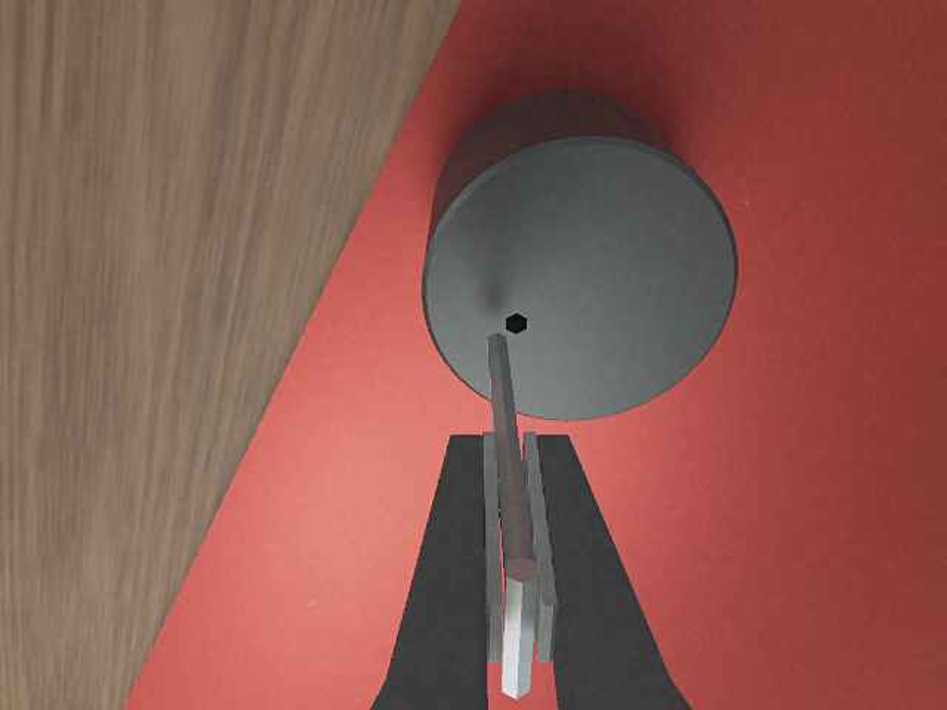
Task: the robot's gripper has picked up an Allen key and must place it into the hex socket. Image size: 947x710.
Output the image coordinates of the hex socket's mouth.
[516, 323]
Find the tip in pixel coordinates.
[496, 341]
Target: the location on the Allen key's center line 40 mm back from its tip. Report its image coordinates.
[516, 537]
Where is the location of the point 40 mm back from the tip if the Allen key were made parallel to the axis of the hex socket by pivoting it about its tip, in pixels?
[507, 540]
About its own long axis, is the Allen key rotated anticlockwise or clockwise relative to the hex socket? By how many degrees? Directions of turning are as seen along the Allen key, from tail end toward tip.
0°
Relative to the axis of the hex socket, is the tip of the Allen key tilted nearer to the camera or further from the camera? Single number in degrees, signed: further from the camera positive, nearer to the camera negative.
0
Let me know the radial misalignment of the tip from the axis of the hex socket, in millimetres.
3.3 mm
